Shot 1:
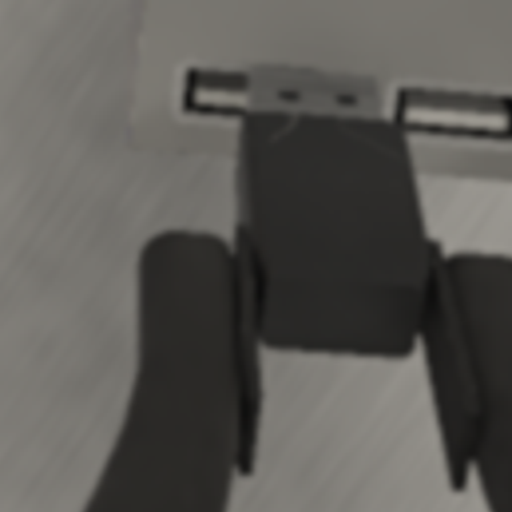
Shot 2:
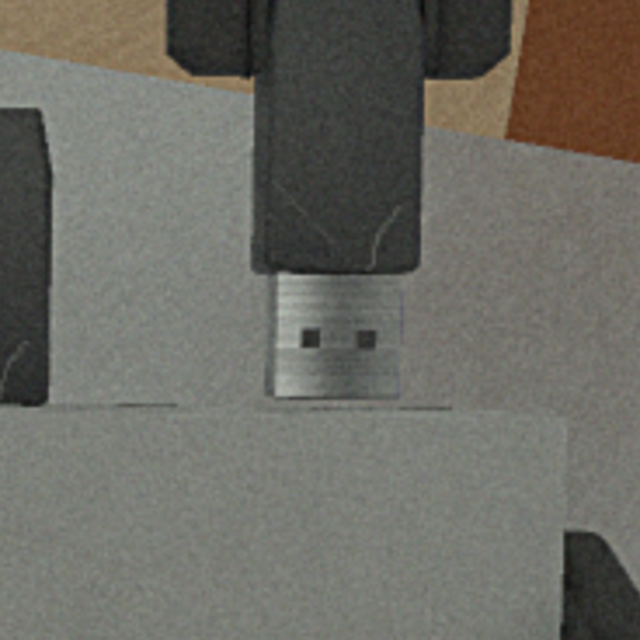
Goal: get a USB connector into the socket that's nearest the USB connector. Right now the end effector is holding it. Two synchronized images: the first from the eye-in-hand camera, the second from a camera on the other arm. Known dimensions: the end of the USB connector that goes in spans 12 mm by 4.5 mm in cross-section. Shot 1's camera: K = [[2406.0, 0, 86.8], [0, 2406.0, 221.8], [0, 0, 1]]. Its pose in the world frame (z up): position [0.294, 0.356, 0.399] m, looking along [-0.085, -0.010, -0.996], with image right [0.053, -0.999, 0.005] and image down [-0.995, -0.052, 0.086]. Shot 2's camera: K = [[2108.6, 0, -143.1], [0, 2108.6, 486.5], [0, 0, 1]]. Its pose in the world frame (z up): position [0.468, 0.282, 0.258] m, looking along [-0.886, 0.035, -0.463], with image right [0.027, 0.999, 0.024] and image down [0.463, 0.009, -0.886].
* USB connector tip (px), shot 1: (310,91)
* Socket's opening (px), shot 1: (248,95)
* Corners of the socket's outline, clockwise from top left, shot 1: (186,67), (315,78), (309,123), (180,112)
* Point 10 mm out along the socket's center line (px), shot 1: (252,142)
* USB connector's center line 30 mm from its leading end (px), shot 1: (333,255)
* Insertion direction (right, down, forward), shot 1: [0.02, -0.48, 0.88]
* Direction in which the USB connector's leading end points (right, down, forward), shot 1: [0.02, -0.50, 0.87]
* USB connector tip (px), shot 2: (331,399)
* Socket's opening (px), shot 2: (387,409)
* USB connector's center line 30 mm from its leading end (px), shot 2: (338,82)
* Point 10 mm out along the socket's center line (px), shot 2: (390,304)
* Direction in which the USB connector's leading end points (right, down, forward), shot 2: [-0.01, 1.00, 0.04]
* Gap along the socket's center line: 0.9 mm
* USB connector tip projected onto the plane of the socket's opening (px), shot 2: (331,409)
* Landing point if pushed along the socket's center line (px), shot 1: (310,87)
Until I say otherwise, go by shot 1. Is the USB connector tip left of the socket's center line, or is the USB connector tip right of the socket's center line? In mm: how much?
Right, 5.9 mm
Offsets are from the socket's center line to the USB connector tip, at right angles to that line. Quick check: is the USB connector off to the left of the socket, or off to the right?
It's off to the right.
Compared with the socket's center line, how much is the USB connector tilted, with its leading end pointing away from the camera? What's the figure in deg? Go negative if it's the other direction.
-2
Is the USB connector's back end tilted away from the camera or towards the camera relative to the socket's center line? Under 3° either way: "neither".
neither
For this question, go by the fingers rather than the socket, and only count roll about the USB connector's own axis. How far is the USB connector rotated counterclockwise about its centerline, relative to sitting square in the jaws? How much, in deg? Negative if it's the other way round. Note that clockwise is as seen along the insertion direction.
0
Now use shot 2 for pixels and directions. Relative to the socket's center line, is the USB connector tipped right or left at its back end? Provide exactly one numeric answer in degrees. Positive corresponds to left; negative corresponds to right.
0
